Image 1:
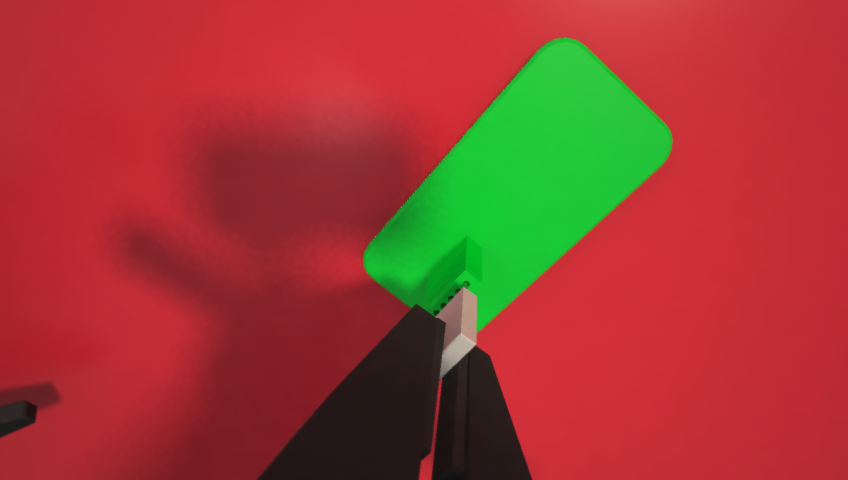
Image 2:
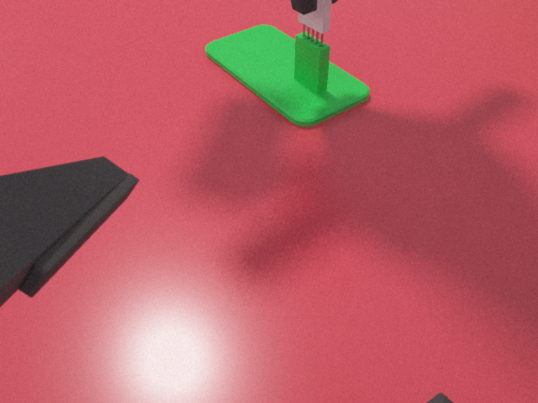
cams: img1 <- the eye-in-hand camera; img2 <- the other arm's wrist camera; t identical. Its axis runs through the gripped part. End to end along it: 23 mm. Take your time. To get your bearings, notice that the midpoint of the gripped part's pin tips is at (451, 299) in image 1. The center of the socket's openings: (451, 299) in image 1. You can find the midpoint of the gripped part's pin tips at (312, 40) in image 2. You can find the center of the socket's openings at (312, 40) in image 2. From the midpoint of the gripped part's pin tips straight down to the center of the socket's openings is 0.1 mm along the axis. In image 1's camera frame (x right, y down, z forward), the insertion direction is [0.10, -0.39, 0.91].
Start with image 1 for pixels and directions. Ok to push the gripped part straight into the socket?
No. Turn the gripped part 3° clockwise, as seen from its rear end. Then push it straight in.
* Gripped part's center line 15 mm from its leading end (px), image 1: (447, 337)
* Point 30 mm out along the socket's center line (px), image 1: (441, 389)
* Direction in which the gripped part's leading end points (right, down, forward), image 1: [0.10, -0.39, 0.91]
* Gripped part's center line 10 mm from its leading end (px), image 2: (314, 15)
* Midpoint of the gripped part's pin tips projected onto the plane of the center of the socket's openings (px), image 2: (312, 40)
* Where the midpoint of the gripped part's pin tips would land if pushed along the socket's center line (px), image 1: (451, 298)
